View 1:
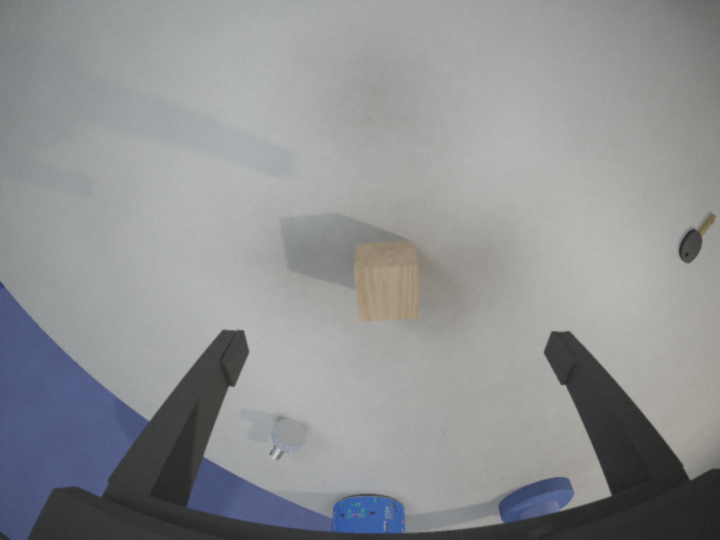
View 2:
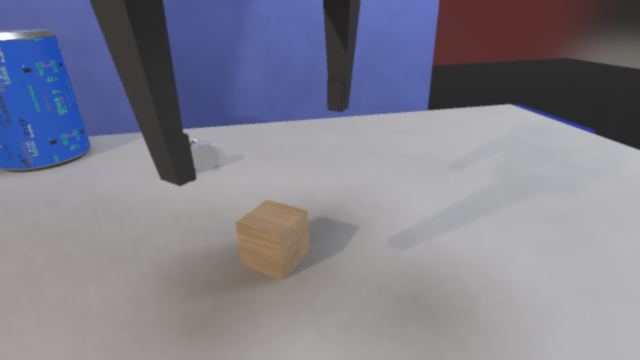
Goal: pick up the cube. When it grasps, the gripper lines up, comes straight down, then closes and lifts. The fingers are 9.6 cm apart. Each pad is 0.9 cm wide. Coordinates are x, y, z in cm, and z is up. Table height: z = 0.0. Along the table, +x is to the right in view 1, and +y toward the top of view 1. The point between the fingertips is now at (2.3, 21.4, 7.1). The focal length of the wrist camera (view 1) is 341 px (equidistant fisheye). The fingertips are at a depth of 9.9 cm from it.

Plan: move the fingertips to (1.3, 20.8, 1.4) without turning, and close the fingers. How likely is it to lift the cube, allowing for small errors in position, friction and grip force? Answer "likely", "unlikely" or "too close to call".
likely

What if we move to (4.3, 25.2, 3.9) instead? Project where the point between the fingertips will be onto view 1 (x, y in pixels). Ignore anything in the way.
(462, 192)

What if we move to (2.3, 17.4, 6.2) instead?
(393, 407)

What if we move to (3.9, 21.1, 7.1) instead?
(453, 354)

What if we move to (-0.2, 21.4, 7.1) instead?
(321, 342)

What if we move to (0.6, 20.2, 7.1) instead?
(346, 373)

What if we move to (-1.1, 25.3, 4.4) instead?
(296, 191)

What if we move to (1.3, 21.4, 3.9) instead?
(372, 289)

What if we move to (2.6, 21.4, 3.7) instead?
(405, 288)
